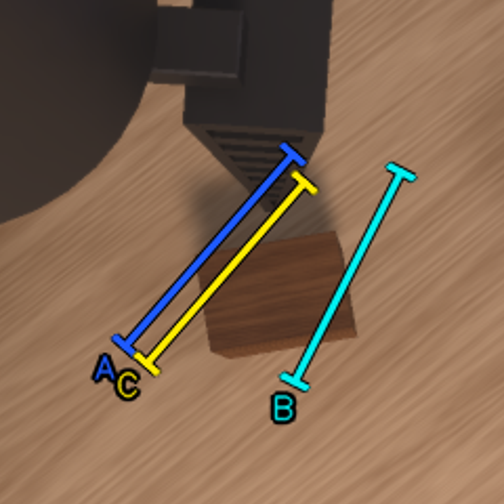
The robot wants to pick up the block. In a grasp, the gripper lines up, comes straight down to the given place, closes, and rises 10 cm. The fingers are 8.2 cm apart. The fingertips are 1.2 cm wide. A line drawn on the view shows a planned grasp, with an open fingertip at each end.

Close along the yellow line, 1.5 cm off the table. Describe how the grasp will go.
It slips out as the fingers close.
